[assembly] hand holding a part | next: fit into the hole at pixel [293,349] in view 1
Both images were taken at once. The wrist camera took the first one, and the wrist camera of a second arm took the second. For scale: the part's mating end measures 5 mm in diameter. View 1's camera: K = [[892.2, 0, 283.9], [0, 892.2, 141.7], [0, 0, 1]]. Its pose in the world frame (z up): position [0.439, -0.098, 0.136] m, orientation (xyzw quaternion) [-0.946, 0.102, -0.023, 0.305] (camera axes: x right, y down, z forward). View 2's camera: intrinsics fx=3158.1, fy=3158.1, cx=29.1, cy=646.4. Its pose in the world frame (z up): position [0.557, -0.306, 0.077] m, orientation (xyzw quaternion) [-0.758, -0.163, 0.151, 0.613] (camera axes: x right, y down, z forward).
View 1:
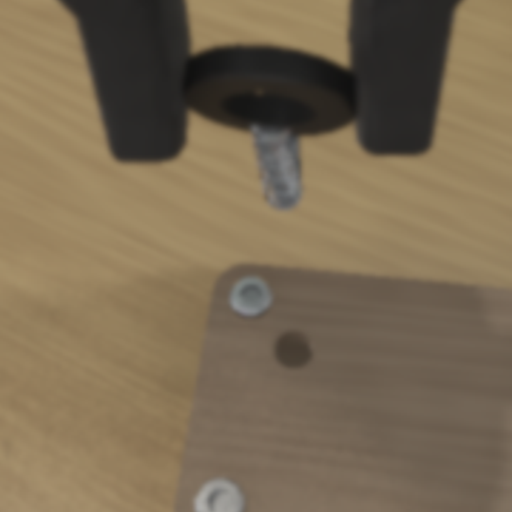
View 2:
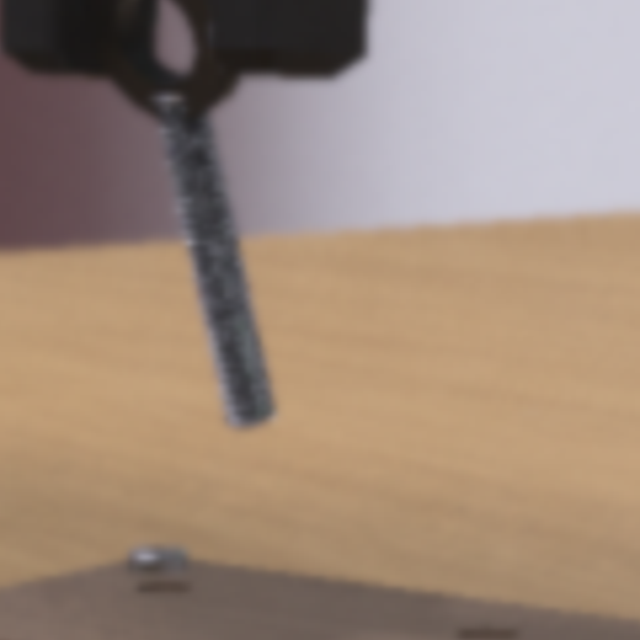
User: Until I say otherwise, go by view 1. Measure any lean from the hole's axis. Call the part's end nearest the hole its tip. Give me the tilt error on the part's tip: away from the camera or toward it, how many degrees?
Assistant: Away from the camera, 19°

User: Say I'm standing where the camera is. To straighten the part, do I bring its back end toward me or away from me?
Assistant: Away

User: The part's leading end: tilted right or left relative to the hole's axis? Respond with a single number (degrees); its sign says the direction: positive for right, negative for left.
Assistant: 1

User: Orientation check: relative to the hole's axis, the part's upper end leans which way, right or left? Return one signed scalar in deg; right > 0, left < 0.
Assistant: -1

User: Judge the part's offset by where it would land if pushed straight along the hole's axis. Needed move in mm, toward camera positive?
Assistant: 16 mm

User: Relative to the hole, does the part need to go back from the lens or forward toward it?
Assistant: Forward toward the lens, 16 mm.
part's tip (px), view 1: (283, 193)
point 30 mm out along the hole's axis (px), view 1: (290, 236)
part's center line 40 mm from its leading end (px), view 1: (268, 84)
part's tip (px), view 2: (252, 418)
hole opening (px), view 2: (163, 587)
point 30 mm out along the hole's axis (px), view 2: (156, 248)
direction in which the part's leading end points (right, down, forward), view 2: [0.23, 0.87, 0.43]
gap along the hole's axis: 13 mm
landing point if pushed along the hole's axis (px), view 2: (254, 557)
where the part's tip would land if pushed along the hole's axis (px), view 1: (285, 242)

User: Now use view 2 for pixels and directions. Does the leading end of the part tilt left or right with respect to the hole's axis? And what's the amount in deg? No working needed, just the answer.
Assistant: right, 11°

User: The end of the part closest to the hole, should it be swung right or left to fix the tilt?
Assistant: It should be swung left.

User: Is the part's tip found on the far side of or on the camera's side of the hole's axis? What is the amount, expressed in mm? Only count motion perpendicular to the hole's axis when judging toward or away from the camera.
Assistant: far side, 14 mm

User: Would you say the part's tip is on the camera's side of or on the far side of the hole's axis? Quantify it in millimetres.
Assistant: far side, 14 mm
